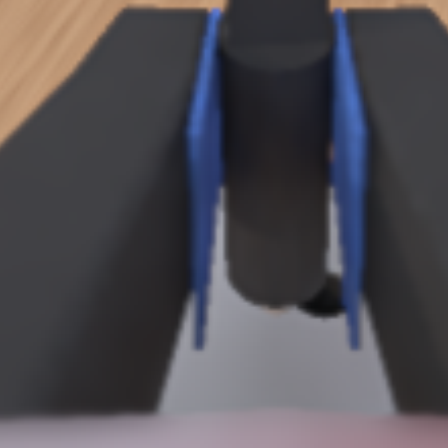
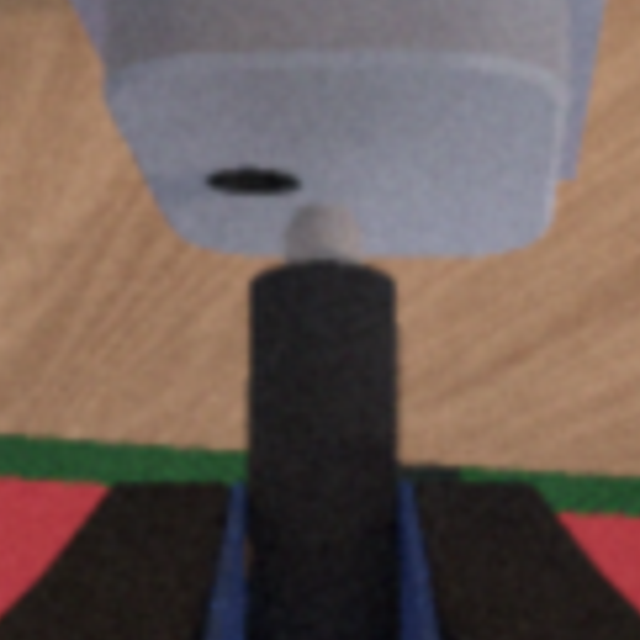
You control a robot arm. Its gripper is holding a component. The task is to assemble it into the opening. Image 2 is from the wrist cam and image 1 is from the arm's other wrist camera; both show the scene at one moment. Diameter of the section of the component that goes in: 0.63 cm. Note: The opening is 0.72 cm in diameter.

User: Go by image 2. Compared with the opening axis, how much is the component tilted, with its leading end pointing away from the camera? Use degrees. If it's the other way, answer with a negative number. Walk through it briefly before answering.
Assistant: If it were straight, the component would be seen about 74° from end-on
It's seen about 67° from end-on
Its back end leans 74 - 67 = 7° nearer to the camera, so its leading end points further from the camera
=> 7

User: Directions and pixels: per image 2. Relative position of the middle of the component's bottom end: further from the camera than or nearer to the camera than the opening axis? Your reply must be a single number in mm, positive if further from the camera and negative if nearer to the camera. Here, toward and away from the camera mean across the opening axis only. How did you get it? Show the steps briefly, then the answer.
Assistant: Image 2: leading end at (322,213), opening at (253,182)
Image 1: leading end at (276,299), opening at (324,294)
Let g be the gap along the axis, d the offset away from image 2's camera, and s the offset to the right in image 2
s ≈ 5.6 mm
In image 2 it looks 2.3 mm out along the axis: 0.95 g + 0.3 d - 0.01 s = 2.3
In image 1 it looks -1.0 mm out along the axis: 0.68 g + 0.74 d - 0.03 s = -1.0
Solving: g = 4.0 mm, d = -4.8 mm
=> -4.8

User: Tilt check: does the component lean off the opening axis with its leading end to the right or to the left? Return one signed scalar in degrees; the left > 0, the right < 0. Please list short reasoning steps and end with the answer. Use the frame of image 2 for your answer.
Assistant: Leading end at (322,213)
30 mm back along its center line: (322,592)
If it were straight, that would be at (314,598)
The difference has a component of 7.2 px to the right
At about 13.5 px/mm, that's 7.2 / 13.5 = 0.5 mm
Its back end leans asin(0.5 / 30) = 1° that way, so its leading end points to the left
=> 1
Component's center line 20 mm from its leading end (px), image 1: (276,187)
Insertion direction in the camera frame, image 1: [-0.02, 0.85, 0.52]
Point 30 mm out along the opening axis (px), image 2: (242,553)
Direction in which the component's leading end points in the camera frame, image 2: [0.00, -0.94, 0.34]
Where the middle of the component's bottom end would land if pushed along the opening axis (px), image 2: (323,167)
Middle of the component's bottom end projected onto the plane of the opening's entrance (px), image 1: (276,321)
